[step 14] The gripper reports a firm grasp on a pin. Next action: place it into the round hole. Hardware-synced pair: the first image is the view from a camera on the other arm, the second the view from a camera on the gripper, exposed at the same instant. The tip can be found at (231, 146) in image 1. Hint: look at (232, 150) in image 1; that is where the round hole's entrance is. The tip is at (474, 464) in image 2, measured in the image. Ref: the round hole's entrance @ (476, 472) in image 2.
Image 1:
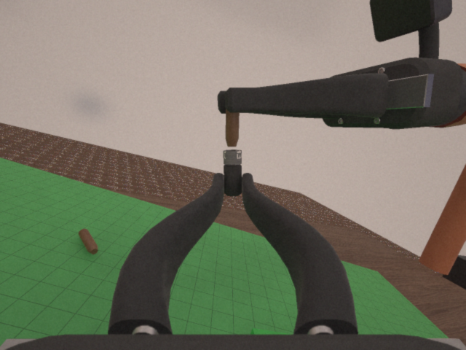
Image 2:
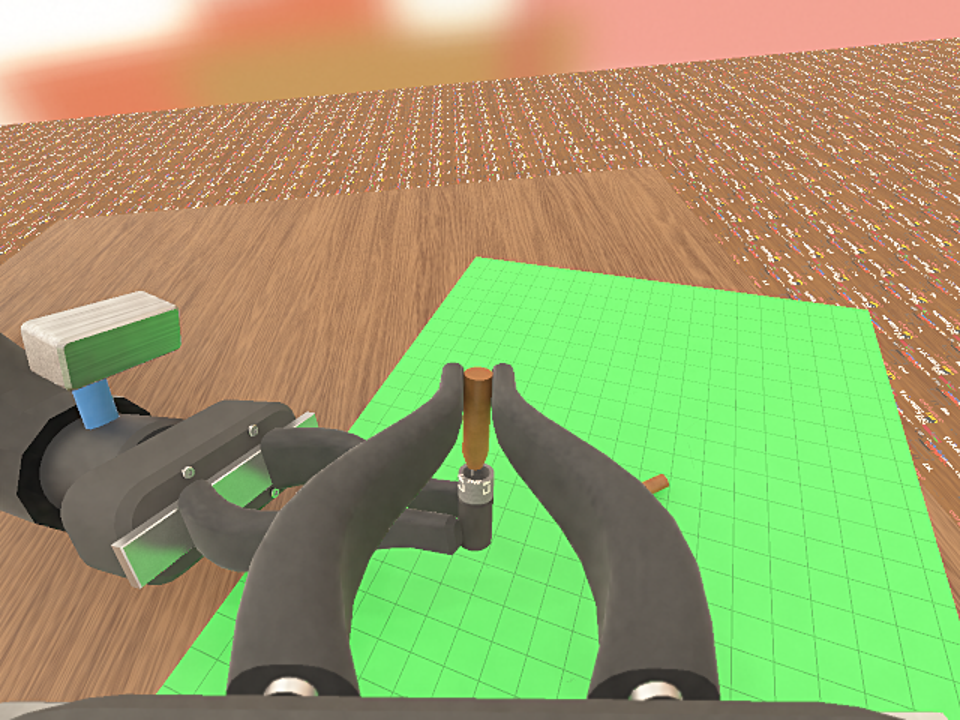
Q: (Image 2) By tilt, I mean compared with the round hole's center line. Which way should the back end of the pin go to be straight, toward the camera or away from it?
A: Away from the camera, by 2.8°.
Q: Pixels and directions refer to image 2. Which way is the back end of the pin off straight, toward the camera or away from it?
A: Toward the camera, by 2.8°.
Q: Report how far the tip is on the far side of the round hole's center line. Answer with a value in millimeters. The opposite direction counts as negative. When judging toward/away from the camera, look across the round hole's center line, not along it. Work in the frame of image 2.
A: 1
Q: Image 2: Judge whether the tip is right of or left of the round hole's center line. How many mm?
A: Left, 1 mm
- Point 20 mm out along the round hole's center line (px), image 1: (231, 118)
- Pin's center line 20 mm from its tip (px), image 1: (232, 114)
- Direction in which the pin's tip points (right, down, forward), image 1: [-0.03, 0.98, 0.17]
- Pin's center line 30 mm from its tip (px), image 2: (478, 384)
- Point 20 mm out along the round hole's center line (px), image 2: (477, 419)
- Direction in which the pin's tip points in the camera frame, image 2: [-0.04, 0.90, 0.44]
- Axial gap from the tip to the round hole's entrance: 2 mm
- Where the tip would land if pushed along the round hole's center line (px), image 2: (474, 471)
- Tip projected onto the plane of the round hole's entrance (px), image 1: (231, 150)
